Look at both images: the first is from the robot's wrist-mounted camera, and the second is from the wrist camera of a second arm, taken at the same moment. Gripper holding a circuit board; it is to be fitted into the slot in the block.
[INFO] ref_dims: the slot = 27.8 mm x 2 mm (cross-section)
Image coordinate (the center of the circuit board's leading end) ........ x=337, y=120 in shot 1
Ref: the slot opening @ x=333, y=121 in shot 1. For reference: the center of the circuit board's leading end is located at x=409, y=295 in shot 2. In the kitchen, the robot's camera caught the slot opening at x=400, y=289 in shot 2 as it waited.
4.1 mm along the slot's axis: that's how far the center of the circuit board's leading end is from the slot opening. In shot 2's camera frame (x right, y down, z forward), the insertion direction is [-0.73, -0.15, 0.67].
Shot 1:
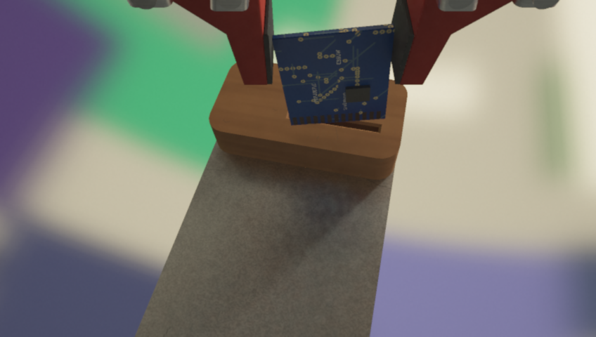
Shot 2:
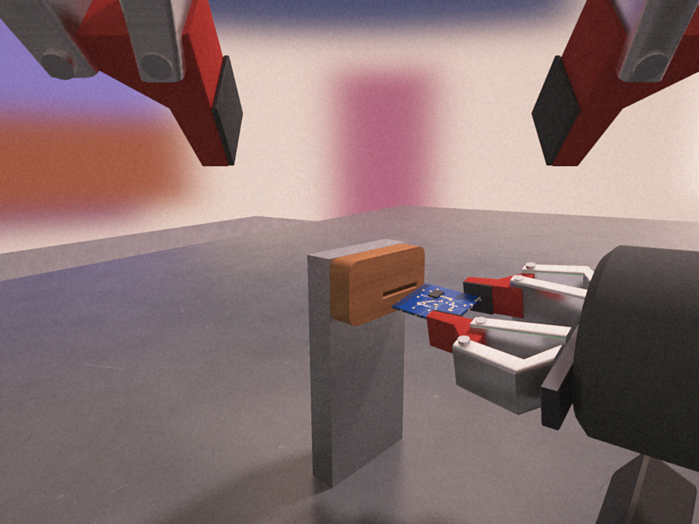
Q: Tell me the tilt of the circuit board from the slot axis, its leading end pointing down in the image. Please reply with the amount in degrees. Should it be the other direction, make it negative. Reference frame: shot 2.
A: -2

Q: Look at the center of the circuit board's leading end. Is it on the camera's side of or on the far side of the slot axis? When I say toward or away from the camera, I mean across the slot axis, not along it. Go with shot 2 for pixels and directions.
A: Far side

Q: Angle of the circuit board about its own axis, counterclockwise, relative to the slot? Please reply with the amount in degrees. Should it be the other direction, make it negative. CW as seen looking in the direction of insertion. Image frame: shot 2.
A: 14

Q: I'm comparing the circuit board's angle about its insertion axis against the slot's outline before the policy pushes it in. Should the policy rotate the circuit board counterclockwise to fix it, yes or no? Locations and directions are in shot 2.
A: No.

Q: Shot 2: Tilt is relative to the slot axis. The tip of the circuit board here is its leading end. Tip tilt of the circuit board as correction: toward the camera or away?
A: As correction, the tip should be tilted 3° toward the camera.

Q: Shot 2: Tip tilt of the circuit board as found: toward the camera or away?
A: As found, the tip is tilted 3° away from the camera.

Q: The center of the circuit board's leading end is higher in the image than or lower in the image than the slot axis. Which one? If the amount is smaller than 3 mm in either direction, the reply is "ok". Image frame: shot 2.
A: ok

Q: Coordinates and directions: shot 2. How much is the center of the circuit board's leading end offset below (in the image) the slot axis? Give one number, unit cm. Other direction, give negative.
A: 0.2
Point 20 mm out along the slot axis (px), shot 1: x=334, y=75
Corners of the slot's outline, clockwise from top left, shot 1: x=290, y=111, x=379, y=125, x=378, y=131, x=288, y=116
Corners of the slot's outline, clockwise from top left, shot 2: x=383, y=293, x=416, y=282, x=416, y=286, x=383, y=297
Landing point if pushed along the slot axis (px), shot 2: x=402, y=293
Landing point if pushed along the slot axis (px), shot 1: x=337, y=128
